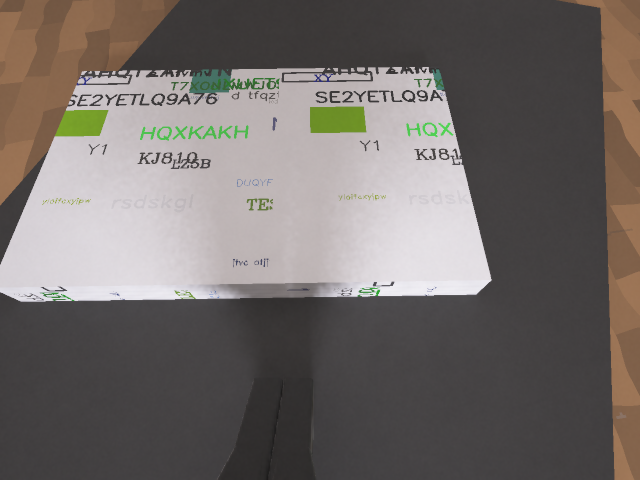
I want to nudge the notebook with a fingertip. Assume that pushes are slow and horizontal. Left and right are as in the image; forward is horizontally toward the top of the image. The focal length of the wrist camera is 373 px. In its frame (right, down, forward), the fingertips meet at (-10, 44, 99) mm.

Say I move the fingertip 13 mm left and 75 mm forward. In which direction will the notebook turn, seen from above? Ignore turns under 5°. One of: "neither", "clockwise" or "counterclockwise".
neither
